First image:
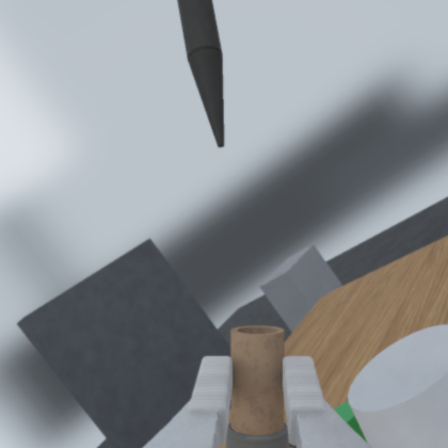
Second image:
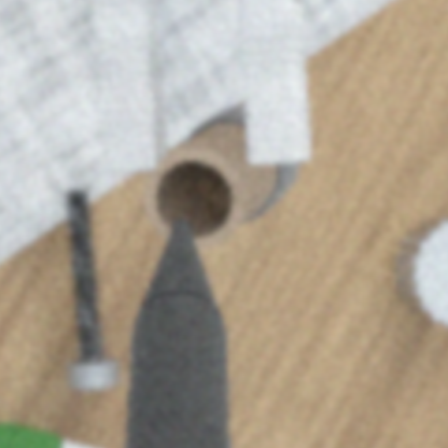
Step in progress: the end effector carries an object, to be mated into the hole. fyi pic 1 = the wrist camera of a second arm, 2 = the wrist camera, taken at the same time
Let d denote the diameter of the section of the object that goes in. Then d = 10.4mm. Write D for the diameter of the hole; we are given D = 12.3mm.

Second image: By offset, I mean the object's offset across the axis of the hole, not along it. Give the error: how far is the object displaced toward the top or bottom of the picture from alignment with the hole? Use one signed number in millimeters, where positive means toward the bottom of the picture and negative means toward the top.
-6.0 mm

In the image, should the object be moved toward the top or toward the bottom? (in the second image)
Bottom

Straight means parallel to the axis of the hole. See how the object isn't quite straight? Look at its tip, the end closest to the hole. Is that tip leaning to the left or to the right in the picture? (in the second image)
Left

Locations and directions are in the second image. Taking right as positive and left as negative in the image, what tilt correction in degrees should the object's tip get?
12°

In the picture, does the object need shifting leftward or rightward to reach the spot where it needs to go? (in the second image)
It needs shifting leftward.

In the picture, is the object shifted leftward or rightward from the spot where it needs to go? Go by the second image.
It's shifted rightward.

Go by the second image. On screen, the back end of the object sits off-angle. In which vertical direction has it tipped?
Down

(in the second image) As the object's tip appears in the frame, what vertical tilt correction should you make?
Tip tilted down

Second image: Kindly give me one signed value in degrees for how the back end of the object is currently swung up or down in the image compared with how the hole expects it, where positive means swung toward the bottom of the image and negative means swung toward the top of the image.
+14°
